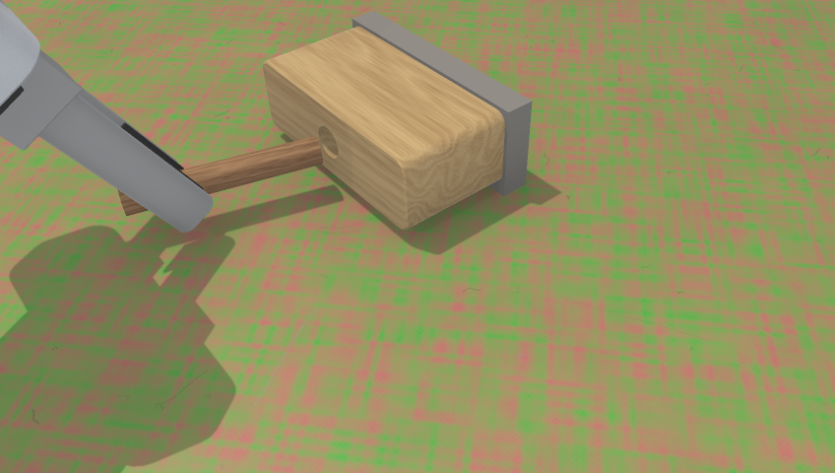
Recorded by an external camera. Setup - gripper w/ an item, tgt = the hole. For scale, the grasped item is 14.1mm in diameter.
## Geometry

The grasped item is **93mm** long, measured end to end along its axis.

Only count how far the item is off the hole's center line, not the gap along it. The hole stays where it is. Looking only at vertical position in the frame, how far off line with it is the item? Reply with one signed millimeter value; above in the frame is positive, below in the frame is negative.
-1.5 mm
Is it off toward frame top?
No
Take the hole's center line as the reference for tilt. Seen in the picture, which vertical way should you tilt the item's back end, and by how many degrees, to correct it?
Down, 9°
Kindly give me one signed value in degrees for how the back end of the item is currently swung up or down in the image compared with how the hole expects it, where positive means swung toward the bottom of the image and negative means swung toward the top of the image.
-9°
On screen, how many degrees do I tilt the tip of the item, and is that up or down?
9°, up
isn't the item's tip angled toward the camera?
yes
